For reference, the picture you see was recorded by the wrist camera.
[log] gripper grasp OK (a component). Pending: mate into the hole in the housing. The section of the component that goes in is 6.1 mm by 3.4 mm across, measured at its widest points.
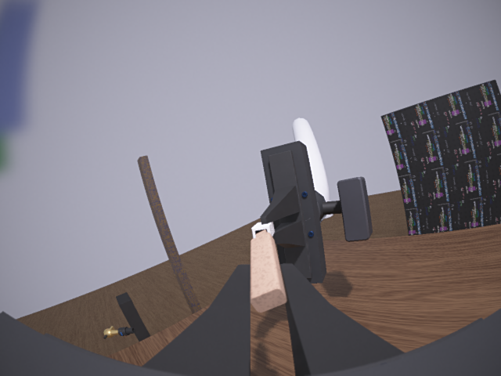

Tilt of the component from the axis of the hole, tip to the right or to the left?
left
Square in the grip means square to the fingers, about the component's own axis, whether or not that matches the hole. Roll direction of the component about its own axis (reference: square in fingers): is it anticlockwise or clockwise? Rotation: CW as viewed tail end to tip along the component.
anticlockwise
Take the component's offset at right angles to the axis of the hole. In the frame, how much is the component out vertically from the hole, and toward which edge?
0.9 mm, toward the top edge
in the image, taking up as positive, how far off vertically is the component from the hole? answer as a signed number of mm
+0.9 mm
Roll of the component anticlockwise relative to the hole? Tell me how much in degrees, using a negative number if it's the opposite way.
17
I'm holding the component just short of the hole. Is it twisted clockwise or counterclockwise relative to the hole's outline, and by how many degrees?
Counterclockwise, 17 degrees.
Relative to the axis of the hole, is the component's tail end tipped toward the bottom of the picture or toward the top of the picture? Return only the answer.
down
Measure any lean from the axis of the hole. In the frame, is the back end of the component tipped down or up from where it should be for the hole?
down
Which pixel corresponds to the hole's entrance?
[261, 233]
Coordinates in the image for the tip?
[261, 234]
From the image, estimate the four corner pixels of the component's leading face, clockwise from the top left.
[255, 234], [265, 229], [268, 234], [258, 239]
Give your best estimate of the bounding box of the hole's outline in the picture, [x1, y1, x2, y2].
[255, 229, 267, 237]
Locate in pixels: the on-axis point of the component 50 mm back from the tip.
[267, 293]
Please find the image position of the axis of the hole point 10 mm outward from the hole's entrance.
[259, 236]
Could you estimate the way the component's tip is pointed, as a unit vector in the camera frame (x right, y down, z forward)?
[0.00, -0.22, 0.98]
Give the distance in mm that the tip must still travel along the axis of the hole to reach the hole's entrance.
Can't tell exactly from nearly end-on: probably 0 to 12 mm. A side view would help.
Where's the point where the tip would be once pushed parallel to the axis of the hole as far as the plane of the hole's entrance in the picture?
[263, 231]
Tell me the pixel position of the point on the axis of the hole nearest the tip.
[259, 236]
